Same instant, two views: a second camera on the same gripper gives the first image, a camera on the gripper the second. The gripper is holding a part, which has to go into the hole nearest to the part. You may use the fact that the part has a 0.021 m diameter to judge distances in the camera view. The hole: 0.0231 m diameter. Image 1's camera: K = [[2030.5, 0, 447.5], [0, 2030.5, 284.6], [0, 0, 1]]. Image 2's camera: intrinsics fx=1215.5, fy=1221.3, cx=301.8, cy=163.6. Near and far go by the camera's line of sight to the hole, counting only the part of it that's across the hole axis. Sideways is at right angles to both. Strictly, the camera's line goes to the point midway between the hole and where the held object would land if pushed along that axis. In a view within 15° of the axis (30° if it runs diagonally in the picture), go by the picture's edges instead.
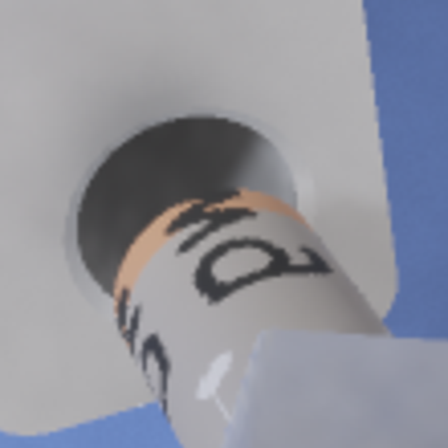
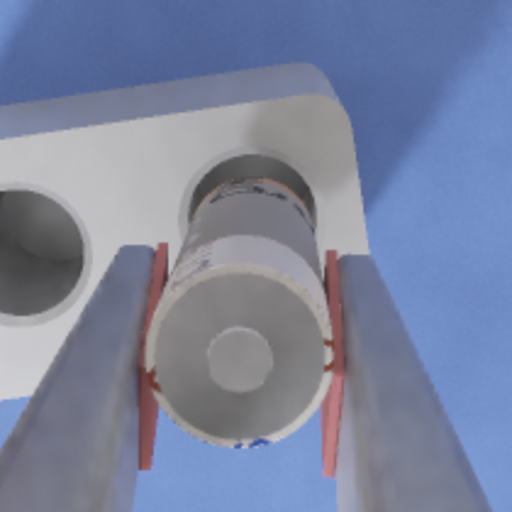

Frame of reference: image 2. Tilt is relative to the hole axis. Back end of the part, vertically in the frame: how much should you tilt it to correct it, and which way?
2°, down
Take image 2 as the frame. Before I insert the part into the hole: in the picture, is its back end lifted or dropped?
Lifted
